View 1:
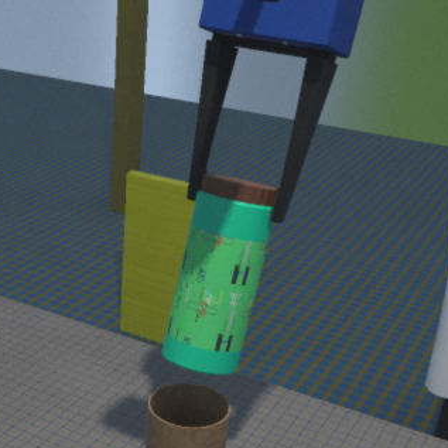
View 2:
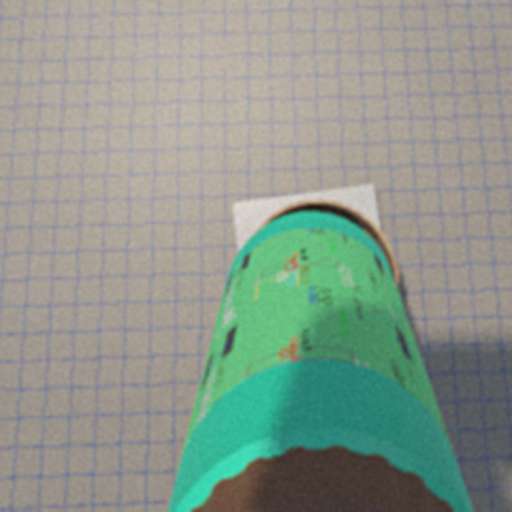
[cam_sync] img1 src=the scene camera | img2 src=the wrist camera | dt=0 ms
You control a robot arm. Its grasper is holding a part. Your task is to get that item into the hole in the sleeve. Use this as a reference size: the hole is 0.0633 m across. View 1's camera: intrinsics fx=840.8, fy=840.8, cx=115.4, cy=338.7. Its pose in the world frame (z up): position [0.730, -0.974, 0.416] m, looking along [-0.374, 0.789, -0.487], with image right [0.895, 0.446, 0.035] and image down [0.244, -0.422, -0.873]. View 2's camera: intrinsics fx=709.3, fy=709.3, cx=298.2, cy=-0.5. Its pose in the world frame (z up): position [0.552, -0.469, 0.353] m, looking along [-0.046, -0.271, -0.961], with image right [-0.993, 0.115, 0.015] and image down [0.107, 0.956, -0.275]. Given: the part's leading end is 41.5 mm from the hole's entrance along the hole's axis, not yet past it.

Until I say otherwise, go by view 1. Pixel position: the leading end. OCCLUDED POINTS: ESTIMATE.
(198, 362)
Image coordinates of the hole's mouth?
(189, 404)
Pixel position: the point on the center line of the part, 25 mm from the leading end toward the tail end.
(205, 331)
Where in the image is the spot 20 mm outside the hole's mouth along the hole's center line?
(191, 383)
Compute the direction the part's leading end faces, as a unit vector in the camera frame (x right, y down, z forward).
[-0.20, 0.94, 0.27]
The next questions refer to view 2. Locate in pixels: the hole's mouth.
(318, 282)
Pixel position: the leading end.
(310, 294)
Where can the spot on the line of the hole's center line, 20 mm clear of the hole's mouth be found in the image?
(321, 288)
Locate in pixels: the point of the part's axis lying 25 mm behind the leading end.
(311, 327)
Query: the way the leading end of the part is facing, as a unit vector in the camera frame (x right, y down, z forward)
[0.00, 0.00, 1.00]
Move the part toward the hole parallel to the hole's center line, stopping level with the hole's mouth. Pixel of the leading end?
(306, 282)
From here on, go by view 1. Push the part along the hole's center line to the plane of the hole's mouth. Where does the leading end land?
(194, 406)
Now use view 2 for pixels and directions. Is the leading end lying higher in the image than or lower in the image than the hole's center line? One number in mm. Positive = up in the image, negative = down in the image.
0.2
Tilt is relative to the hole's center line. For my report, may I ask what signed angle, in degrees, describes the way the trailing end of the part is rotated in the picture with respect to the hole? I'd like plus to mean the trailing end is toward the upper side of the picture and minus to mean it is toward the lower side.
-16°
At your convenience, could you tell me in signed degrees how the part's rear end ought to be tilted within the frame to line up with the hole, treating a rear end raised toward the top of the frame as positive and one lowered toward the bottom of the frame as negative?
+16°
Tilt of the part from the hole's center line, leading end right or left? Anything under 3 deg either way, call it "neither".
neither
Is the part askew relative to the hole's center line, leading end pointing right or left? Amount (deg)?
right, 1 deg
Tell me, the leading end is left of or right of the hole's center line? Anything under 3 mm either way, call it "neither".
left
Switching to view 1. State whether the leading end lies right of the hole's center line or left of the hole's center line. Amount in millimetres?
right, 4.3 mm
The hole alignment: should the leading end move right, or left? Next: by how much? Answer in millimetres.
left, 4.3 mm
